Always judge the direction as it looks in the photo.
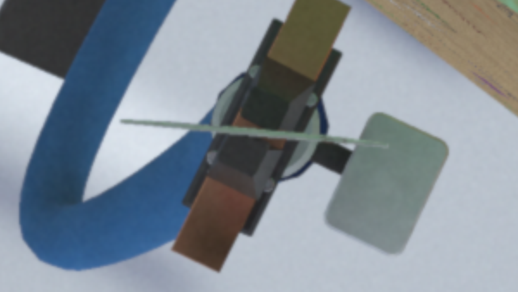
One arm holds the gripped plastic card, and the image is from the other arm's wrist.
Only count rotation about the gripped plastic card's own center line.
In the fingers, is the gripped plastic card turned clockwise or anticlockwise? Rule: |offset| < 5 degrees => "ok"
Anticlockwise
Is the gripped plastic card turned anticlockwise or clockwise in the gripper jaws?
Anticlockwise
